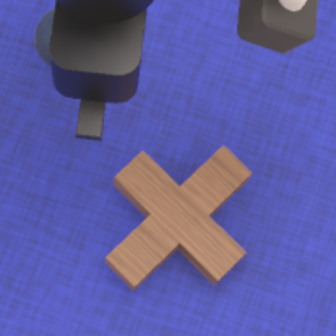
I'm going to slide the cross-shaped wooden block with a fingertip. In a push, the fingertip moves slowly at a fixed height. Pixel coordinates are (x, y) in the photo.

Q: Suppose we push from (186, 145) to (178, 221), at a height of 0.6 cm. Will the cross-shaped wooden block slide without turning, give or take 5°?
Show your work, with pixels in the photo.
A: In the photo, it goes mostly down.
The center of mass is at (178, 218).
The push's line passes through the center of mass.
Pushing down, through the center of mass, slides it with almost no turn.
Answer: Yes.
